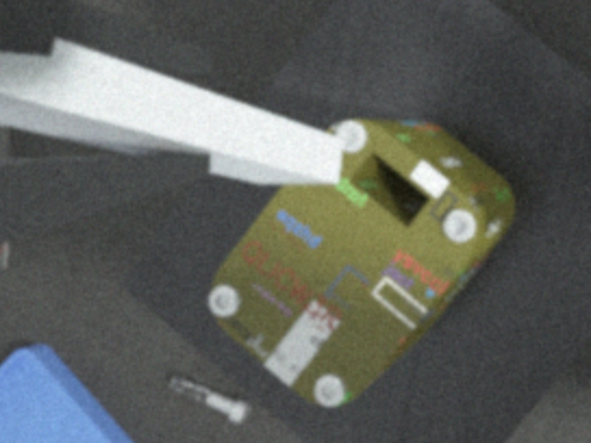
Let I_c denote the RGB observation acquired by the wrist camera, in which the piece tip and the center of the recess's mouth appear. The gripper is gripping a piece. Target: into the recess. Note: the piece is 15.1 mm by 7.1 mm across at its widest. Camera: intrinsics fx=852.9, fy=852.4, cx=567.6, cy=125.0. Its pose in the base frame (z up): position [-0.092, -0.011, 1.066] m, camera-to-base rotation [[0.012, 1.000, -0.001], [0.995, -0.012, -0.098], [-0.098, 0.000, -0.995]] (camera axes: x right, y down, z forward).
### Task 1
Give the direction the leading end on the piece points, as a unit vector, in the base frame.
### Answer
[0.22, 0.22, -0.95]

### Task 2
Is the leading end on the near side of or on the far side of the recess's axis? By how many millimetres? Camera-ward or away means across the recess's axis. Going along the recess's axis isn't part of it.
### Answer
Far side, 1.2 mm

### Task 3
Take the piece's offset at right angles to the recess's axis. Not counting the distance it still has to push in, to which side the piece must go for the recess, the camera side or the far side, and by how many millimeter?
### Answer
To the camera side, 1.2 mm.

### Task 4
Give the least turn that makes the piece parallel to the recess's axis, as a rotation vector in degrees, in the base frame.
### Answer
[-13, 13, 0]

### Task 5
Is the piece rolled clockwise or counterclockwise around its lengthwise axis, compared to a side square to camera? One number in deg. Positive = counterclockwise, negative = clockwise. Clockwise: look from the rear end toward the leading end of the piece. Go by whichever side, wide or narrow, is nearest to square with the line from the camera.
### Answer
14

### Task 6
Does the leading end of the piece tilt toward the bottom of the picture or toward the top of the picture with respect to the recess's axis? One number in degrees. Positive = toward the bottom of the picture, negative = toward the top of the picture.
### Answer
14

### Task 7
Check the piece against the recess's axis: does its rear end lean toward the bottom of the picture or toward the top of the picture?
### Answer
Up

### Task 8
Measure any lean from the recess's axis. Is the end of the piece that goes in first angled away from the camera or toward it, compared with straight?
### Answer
toward

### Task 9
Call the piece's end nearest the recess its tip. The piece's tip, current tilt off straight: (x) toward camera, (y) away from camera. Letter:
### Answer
x

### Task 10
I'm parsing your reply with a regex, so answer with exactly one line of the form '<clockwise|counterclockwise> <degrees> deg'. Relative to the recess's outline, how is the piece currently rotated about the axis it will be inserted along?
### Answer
counterclockwise 38 deg

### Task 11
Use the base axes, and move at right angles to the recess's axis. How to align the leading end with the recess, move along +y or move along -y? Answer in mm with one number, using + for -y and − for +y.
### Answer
-2.4
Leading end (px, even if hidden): [304, 162]
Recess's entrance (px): [390, 189]
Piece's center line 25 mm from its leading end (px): [194, 131]
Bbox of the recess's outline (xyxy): [349, 150, 430, 228]
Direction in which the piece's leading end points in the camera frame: [0.32, 0.21, 0.92]
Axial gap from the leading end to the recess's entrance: 38.4 mm
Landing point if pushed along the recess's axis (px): [378, 154]
